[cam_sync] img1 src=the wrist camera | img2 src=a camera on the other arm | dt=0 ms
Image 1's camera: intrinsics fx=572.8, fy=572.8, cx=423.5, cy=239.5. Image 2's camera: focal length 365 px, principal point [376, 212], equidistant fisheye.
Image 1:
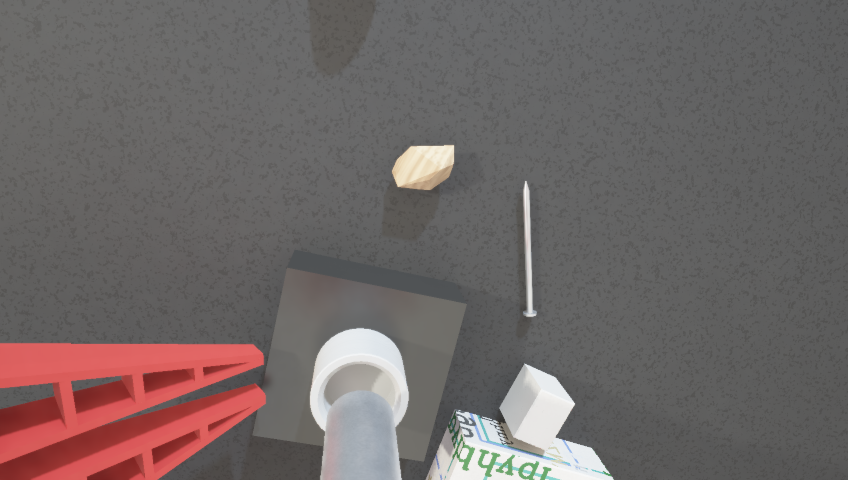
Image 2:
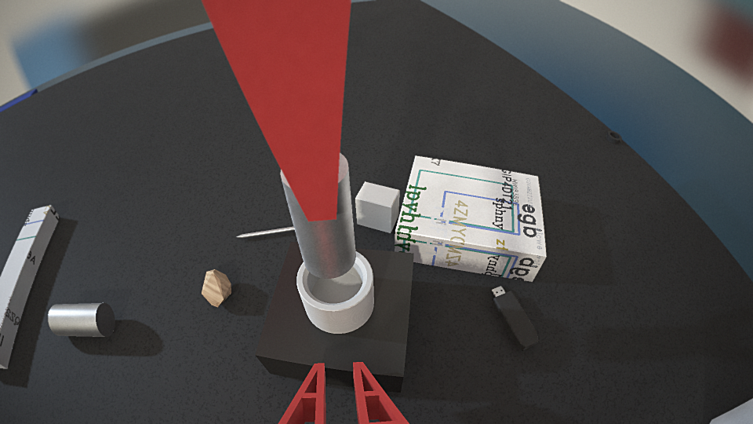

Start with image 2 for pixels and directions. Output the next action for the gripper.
It's lined up and straight, so push it straight in.
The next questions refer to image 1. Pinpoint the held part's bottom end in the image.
[360, 421]
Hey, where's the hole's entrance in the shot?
[359, 399]
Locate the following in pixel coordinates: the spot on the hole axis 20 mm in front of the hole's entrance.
[360, 428]
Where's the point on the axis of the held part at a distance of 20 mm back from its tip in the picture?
[360, 454]
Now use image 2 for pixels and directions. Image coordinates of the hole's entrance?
[334, 276]
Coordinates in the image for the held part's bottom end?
[329, 256]
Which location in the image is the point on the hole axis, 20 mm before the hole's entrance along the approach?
[329, 251]
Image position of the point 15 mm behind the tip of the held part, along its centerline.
[325, 235]
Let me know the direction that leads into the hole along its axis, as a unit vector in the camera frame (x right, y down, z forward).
[0.01, 0.69, 0.73]
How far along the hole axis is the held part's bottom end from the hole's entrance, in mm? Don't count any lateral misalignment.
16 mm
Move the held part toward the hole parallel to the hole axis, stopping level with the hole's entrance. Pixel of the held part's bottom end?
[333, 276]
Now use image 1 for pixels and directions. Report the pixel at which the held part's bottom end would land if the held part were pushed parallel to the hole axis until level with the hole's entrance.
[360, 398]
